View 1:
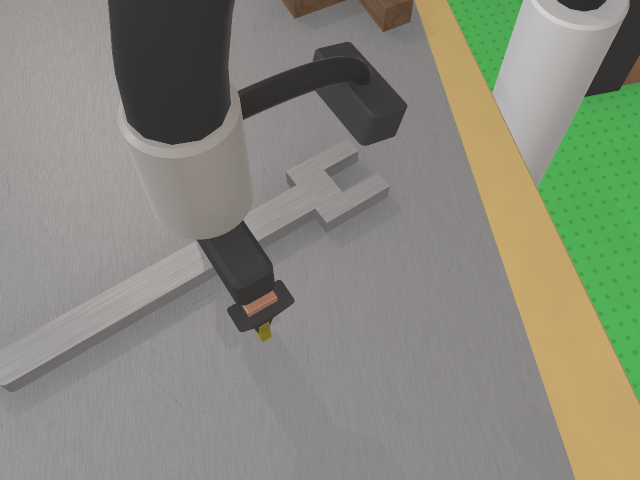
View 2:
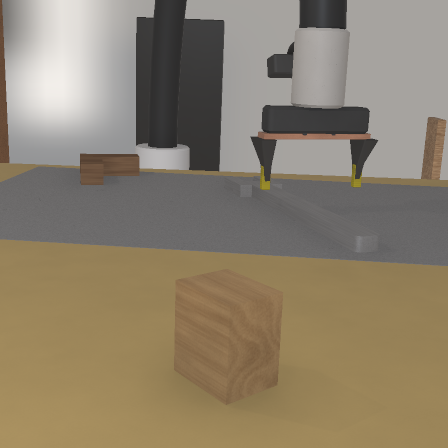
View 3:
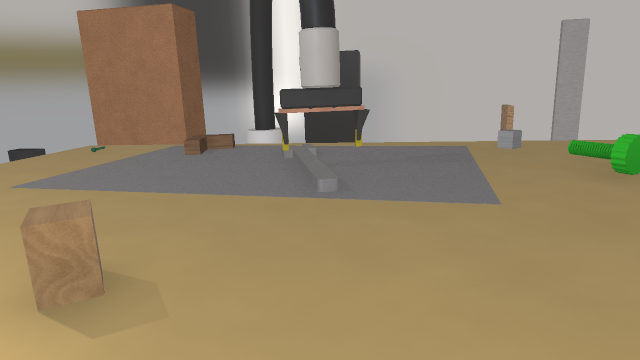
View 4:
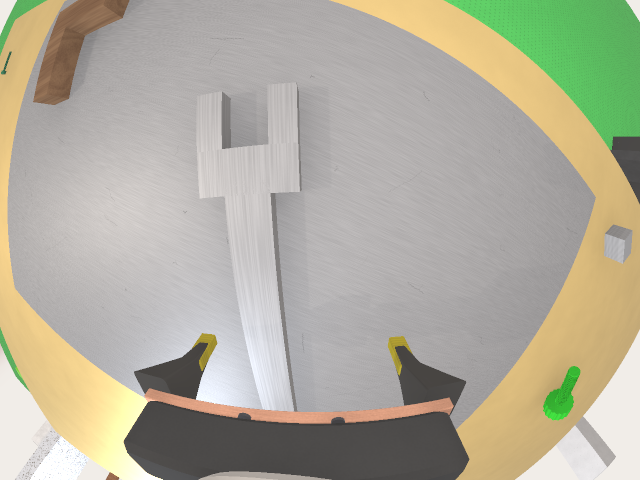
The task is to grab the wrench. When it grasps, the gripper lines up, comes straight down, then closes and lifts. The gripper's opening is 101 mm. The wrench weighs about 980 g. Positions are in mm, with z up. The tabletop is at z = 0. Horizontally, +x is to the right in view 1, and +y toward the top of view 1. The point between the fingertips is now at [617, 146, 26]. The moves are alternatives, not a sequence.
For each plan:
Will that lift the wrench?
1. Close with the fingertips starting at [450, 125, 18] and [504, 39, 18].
No.
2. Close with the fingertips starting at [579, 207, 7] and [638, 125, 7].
Yes.
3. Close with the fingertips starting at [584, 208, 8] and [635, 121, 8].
Yes.
